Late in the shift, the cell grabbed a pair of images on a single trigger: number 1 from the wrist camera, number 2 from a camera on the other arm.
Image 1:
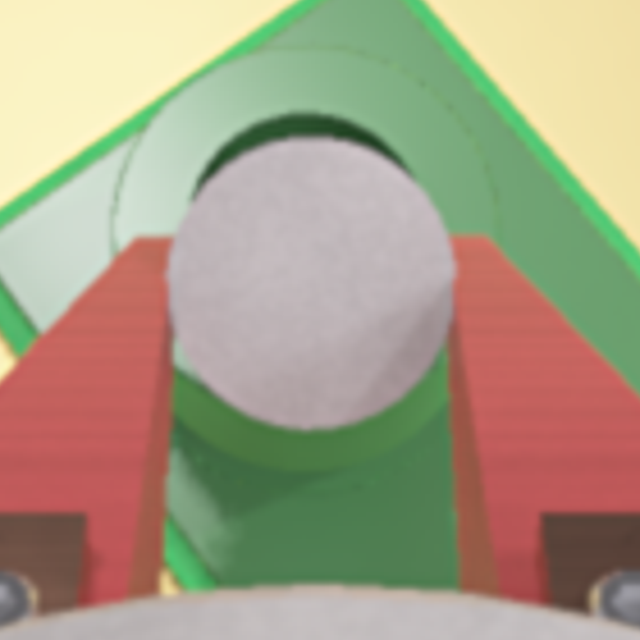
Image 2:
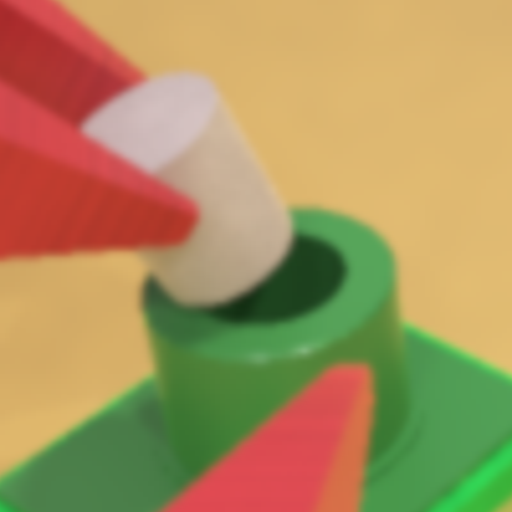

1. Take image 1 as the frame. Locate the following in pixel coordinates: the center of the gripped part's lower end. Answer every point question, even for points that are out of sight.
(305, 257)
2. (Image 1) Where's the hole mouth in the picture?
(305, 223)
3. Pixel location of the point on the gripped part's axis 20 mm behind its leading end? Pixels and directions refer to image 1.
(310, 278)
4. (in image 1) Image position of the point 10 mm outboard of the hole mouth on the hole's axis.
(306, 189)
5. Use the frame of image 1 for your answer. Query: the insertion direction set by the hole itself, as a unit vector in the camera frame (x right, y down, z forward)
[0.00, 0.40, 0.92]
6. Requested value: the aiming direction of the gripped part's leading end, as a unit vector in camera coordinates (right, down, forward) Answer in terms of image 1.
[-0.02, 0.05, 1.00]
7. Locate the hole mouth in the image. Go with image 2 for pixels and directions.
(269, 277)
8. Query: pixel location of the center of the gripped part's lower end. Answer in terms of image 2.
(230, 253)
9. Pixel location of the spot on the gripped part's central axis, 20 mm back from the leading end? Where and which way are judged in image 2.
(155, 150)
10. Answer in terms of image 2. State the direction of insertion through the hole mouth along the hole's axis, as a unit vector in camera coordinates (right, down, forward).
[0.01, 0.84, 0.55]
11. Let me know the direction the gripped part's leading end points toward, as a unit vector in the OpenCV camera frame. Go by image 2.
[0.34, 0.71, 0.61]
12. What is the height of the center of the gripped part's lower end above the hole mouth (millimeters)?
5 mm
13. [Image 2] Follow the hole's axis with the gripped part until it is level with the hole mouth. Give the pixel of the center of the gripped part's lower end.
(235, 283)
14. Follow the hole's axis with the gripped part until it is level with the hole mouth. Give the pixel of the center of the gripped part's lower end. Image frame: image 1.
(305, 273)
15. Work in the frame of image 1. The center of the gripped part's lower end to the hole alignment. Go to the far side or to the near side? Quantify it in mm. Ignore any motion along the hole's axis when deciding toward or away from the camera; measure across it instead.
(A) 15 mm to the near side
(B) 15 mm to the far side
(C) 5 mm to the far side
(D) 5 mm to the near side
C
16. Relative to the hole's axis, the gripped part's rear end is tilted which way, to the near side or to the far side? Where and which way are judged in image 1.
Near side
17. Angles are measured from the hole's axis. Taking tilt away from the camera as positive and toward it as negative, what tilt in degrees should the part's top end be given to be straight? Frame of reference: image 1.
+21°
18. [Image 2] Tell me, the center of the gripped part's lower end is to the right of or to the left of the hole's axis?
Left
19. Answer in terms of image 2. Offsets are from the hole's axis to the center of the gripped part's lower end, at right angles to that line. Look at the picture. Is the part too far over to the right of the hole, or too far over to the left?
left
